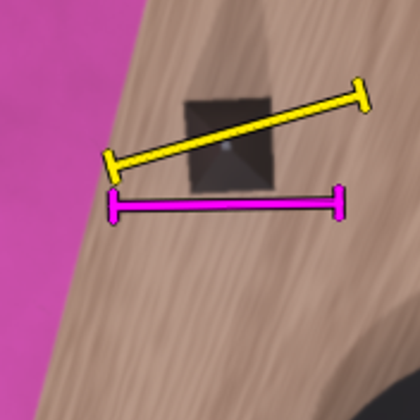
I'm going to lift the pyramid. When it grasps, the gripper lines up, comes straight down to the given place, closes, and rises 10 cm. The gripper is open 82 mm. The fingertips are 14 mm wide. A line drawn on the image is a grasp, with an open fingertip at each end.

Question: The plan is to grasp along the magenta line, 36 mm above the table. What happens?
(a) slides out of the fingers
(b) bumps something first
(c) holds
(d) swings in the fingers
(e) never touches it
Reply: e
